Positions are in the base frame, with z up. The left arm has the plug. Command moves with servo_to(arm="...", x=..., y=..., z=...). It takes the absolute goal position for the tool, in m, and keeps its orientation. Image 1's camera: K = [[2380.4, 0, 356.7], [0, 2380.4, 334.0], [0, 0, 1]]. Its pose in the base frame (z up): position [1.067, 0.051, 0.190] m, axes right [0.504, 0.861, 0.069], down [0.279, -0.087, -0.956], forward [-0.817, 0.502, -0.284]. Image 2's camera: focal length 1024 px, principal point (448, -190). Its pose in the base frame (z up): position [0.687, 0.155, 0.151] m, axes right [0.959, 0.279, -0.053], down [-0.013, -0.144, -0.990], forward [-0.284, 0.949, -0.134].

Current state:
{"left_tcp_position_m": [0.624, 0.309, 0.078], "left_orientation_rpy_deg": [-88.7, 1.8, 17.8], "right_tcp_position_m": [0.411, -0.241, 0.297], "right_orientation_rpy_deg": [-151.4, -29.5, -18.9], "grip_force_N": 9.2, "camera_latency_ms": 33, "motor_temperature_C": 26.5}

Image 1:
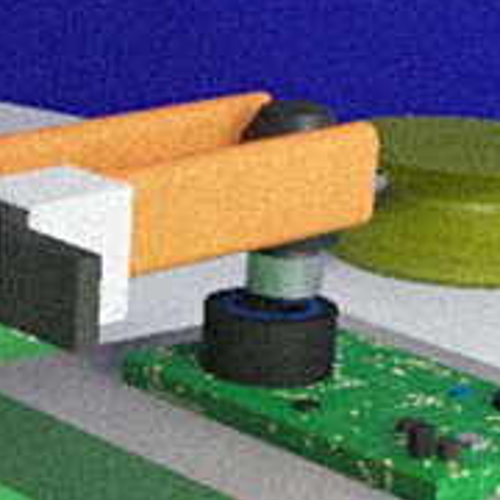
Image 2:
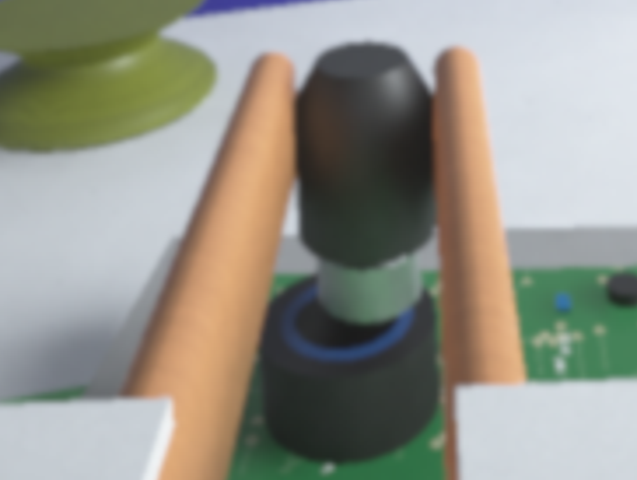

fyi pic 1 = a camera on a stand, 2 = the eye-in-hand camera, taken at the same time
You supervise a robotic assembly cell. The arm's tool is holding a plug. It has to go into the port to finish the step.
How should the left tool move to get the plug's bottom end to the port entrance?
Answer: servo_to(arm="left", x=0.620, y=0.309, z=0.075)
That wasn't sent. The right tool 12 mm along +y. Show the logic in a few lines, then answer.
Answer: Now at [0.411, -0.241, 0.297]
Move by [0.000, 0.012, 0.000]
x: 0.411 + 0.000 = 0.411
y: -0.241 + 0.012 = -0.229
z: 0.297 + 0.000 = 0.297
So: servo_to(arm="right", x=0.411, y=-0.229, z=0.297)
